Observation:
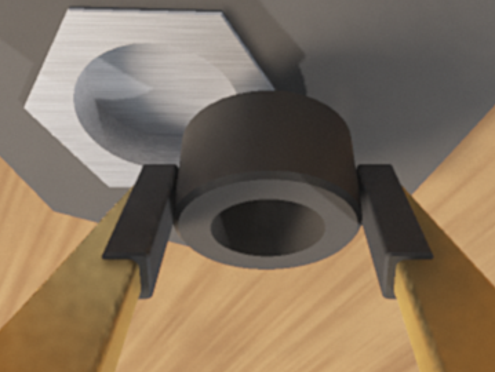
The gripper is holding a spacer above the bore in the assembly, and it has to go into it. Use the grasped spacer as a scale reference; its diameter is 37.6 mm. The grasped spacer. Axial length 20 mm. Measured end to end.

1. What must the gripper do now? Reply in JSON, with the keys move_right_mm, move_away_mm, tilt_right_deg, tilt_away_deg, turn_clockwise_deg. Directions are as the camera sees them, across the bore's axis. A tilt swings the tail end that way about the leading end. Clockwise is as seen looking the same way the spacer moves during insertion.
{"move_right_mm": -25.3, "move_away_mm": -0.6, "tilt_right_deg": -2, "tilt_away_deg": -8, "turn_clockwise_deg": 0}
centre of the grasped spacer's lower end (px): [267, 147]
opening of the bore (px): [157, 111]
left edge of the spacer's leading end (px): [182, 140]
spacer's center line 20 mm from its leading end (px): [267, 228]
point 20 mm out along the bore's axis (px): [142, 177]
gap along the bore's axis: 7 mm
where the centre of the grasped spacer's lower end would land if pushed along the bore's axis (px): [267, 125]
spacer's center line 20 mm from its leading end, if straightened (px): [266, 219]
